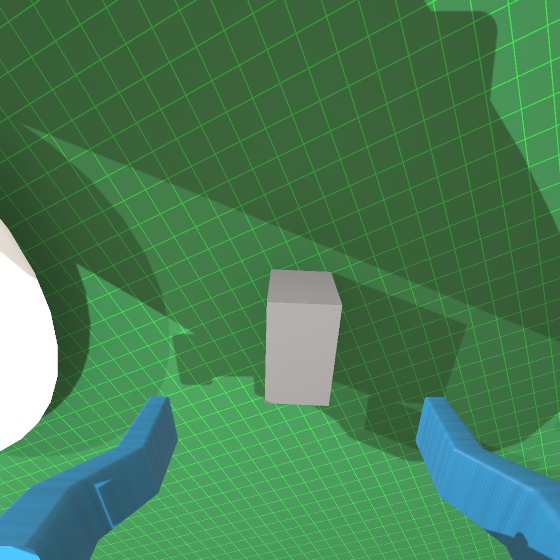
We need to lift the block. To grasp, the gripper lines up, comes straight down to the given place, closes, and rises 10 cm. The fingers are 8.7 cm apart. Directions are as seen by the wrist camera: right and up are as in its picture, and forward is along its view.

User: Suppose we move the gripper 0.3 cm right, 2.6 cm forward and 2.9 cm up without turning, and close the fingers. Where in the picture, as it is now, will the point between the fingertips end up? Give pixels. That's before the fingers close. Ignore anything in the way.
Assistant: [298, 327]

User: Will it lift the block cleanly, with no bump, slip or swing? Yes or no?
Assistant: Yes

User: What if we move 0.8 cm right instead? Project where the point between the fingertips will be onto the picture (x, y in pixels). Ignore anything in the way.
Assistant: [318, 420]

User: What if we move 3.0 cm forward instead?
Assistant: [292, 389]

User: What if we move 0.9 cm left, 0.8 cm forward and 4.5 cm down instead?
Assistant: [271, 530]

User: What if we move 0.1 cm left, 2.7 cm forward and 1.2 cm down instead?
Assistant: [290, 420]

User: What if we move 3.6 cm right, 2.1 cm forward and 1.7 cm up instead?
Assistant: [379, 356]
